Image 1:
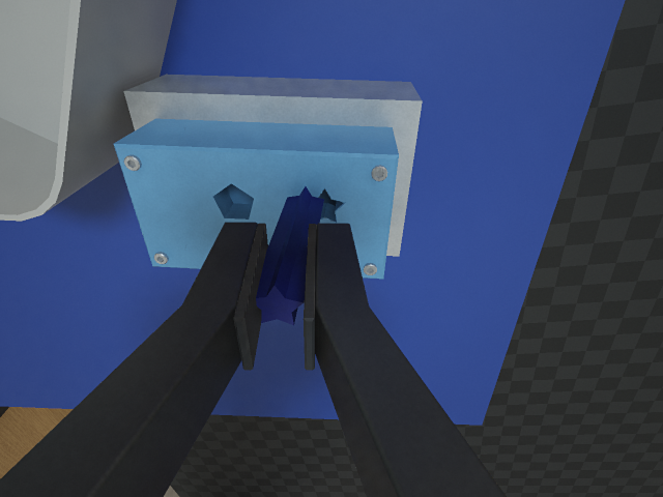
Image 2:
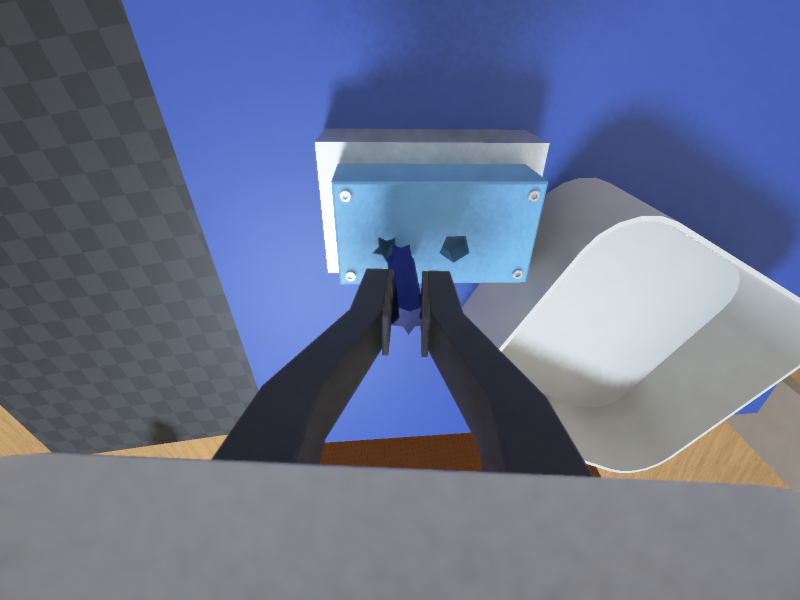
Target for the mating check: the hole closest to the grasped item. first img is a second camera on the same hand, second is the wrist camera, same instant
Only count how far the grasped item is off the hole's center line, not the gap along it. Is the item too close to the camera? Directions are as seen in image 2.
No.
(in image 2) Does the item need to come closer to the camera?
Yes.
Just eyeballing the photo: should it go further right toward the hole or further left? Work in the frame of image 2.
It should go further left.
